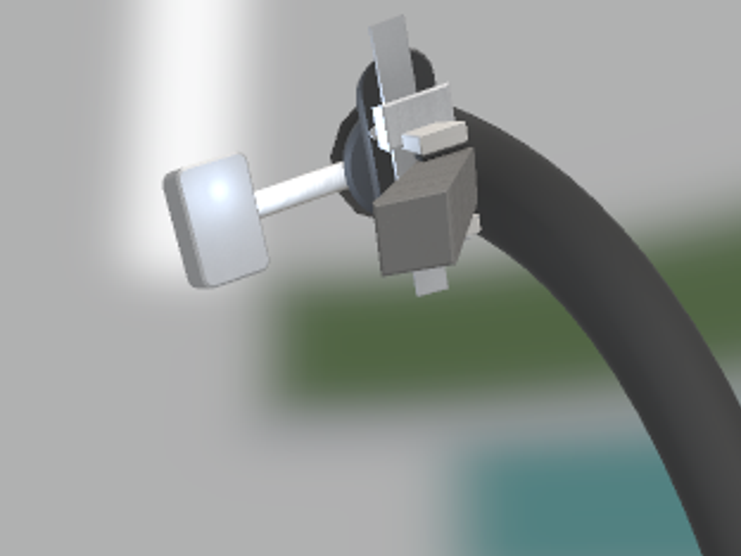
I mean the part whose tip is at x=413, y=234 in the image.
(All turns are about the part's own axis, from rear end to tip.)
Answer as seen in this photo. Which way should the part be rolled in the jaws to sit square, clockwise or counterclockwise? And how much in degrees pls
3.9 degrees counterclockwise
